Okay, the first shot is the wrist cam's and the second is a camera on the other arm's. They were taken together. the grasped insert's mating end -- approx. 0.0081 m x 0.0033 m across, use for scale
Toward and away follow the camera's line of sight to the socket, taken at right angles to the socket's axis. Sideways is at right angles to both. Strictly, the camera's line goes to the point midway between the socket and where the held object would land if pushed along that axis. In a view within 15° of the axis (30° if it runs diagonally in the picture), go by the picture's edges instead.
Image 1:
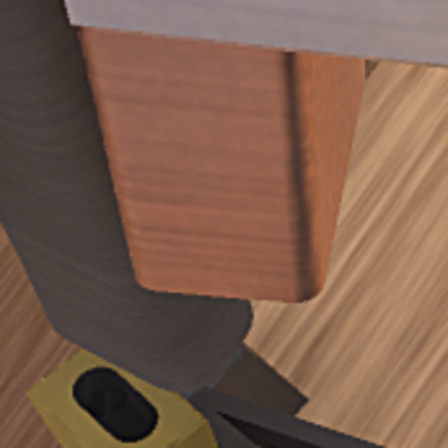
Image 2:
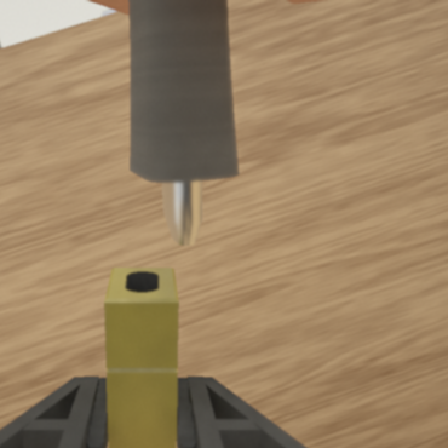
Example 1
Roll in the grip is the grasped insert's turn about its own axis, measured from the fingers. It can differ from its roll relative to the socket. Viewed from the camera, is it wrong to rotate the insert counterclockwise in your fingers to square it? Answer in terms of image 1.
No

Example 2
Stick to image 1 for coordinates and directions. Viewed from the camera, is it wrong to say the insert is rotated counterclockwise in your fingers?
Yes

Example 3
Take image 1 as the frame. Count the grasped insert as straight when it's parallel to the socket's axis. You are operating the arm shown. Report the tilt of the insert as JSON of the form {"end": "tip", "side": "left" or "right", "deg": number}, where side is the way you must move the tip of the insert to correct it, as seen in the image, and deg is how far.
{"end": "tip", "side": "left", "deg": 3}

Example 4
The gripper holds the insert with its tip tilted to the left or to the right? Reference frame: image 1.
The tip is tilted to the right.

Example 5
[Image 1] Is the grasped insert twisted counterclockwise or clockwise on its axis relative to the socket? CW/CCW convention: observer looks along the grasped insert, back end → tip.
Counterclockwise

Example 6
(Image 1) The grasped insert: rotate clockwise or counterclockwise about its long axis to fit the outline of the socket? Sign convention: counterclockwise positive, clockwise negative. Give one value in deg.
-14

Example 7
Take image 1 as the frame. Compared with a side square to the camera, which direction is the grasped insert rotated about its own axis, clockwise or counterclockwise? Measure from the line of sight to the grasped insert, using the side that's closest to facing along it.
Counterclockwise

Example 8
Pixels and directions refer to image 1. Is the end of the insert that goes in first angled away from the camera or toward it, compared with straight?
away

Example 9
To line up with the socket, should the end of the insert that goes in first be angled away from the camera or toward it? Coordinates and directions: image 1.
toward

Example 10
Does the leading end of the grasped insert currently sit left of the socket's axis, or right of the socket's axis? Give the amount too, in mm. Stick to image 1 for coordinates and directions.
Right, 6 mm

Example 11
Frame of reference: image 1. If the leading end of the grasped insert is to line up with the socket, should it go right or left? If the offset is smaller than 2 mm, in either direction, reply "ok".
Left
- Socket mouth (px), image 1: (115, 404)
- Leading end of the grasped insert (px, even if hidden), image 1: (175, 359)
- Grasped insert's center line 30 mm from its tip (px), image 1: (63, 146)
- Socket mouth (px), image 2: (142, 281)
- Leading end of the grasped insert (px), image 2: (183, 240)
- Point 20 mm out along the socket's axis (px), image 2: (141, 124)
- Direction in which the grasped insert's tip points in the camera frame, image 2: [0.05, 0.94, 0.34]
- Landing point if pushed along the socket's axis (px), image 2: (182, 291)
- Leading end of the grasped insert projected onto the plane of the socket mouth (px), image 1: (190, 395)

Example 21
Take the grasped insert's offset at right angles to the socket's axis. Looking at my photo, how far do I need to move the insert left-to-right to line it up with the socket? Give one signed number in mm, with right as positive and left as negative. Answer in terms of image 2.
-5 mm

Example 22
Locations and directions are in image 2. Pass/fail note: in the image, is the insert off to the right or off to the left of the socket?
Off to the right

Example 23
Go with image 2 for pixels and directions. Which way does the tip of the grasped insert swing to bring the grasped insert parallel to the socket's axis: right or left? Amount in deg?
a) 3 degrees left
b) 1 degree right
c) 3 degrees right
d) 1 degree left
a

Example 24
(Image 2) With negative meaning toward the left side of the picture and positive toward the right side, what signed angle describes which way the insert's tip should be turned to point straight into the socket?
-3°
